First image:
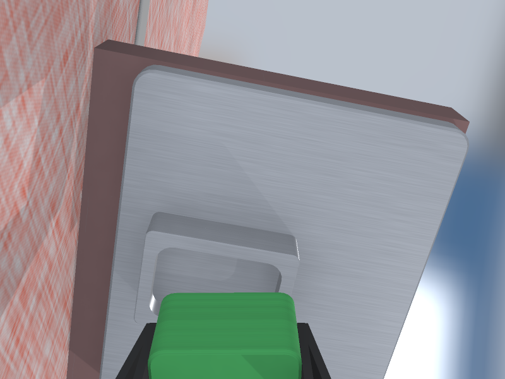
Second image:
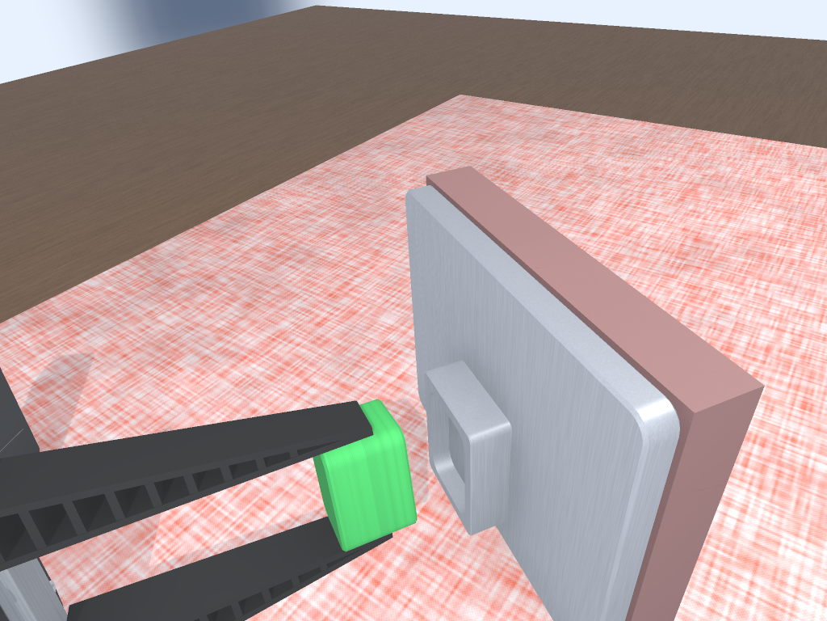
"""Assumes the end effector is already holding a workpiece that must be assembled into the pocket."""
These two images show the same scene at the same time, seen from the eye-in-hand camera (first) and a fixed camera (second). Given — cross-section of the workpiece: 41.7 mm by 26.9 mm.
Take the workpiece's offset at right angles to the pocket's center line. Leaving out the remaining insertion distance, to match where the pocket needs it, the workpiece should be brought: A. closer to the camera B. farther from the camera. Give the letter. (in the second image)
B

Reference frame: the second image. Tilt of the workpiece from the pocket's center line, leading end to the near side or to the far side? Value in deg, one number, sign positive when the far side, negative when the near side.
2

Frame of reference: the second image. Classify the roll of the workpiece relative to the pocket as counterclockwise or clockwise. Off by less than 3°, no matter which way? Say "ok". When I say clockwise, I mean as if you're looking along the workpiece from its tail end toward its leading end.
counterclockwise

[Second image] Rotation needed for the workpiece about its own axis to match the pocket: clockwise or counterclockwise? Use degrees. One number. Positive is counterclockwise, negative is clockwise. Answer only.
-11

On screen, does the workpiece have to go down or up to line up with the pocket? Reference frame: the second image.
Down

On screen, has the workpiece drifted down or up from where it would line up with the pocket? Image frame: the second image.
Up

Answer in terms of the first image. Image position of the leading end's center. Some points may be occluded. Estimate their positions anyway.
[228, 325]

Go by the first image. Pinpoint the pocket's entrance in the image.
[214, 291]

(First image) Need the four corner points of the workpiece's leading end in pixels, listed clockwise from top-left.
[163, 293], [291, 293], [289, 356], [168, 356]

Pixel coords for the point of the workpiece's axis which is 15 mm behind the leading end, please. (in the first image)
[226, 358]

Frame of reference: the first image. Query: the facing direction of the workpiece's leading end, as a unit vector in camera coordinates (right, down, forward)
[-0.01, -0.42, 0.91]

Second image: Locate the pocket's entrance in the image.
[447, 454]

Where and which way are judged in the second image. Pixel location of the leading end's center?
[398, 459]

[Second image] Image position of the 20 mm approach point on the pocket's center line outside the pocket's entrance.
[397, 472]

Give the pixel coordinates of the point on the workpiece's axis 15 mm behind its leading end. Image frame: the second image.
[358, 474]

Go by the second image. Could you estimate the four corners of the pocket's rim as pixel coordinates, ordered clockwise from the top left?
[429, 385], [464, 440], [465, 521], [433, 465]

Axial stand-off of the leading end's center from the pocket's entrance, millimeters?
18.9 mm

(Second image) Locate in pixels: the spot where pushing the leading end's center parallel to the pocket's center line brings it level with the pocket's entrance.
[446, 442]

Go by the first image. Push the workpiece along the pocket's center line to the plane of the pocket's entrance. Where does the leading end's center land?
[230, 292]
